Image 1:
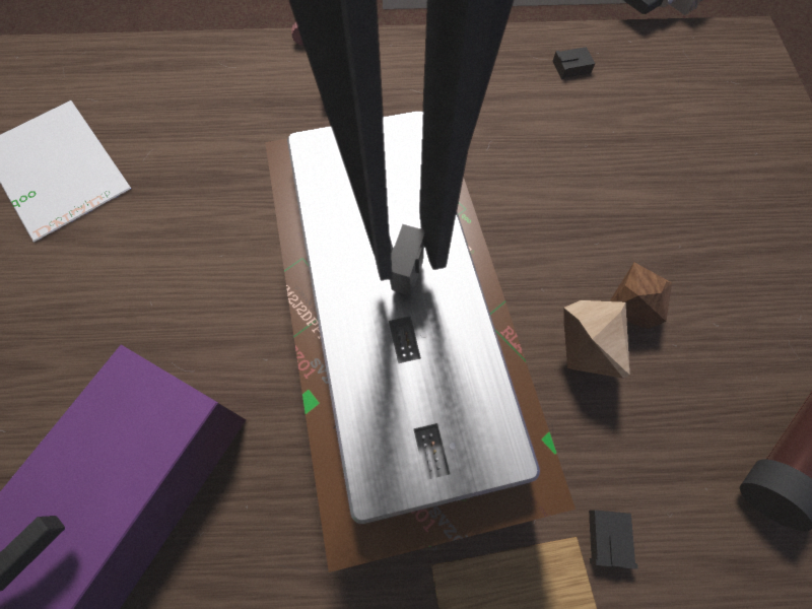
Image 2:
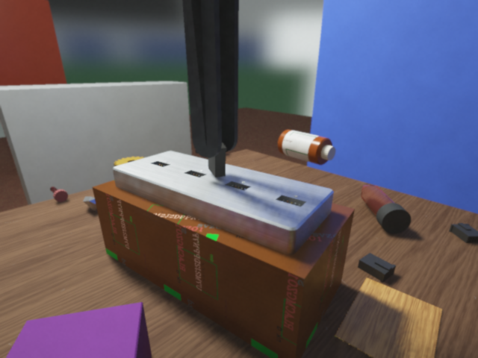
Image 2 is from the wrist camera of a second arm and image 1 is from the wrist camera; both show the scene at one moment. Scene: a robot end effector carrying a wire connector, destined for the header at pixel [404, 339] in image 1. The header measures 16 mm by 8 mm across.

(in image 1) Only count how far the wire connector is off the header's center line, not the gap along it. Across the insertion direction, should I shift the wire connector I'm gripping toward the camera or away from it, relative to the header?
I should shift it toward the camera.
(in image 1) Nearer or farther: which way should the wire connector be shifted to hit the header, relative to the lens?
Nearer
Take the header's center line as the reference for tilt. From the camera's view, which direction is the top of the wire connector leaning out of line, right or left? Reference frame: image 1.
Left
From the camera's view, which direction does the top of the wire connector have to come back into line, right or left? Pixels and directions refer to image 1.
Right
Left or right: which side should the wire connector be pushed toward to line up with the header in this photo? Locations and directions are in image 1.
left
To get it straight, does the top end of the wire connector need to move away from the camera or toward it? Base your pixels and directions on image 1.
Away
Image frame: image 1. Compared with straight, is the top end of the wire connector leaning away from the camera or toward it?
Toward
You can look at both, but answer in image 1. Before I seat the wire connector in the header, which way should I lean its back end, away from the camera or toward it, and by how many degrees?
Away from the camera, by 5 degrees.
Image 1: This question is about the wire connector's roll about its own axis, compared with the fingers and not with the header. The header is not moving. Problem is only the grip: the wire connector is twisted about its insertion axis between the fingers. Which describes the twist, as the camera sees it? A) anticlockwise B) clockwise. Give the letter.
B
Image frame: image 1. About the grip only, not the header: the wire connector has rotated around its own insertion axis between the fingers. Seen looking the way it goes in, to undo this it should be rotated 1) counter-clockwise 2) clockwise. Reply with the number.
1
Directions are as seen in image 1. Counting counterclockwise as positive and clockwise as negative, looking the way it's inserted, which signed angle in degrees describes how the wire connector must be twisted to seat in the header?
31°
